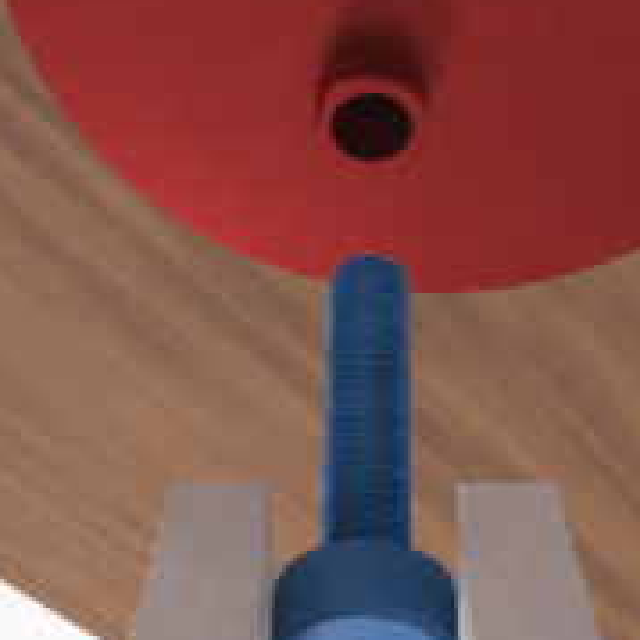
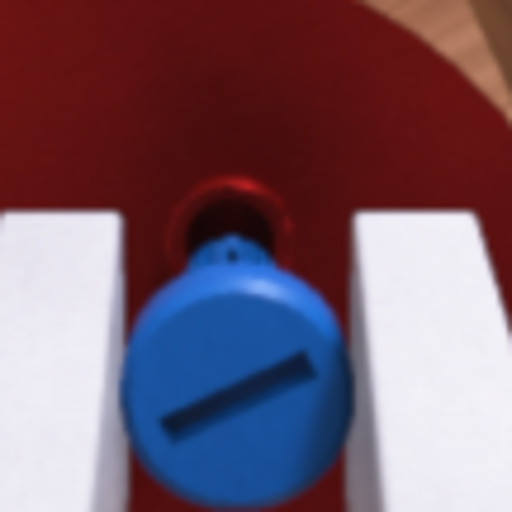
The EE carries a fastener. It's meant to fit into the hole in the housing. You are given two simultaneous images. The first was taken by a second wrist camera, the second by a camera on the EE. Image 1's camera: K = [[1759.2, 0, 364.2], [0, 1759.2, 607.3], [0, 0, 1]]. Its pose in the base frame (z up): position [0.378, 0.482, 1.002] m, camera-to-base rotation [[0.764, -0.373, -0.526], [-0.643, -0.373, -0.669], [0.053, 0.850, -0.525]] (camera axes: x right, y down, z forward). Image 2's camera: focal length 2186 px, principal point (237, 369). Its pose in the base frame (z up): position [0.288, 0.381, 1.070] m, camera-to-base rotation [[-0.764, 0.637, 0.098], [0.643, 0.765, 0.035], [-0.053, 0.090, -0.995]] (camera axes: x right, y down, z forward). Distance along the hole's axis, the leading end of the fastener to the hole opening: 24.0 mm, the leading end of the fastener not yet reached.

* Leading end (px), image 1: (369, 283)
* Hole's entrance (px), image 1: (371, 127)
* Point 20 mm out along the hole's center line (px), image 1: (371, 255)
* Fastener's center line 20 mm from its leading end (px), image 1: (367, 436)
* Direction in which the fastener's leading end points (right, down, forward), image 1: [0.01, -0.79, 0.61]
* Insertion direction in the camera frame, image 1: [0.00, -0.79, 0.62]
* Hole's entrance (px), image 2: (229, 244)
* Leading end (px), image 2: (231, 284)
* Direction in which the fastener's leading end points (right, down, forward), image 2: [-0.01, -0.20, 0.98]
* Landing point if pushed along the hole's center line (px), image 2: (232, 244)
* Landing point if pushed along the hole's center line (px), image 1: (368, 128)

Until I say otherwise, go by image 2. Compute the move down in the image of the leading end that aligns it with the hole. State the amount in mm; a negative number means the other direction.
0

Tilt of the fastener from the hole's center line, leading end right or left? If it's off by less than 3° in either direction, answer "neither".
neither

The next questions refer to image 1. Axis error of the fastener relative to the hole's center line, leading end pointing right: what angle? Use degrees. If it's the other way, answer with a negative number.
1

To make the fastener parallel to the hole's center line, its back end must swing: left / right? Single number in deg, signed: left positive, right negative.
-1
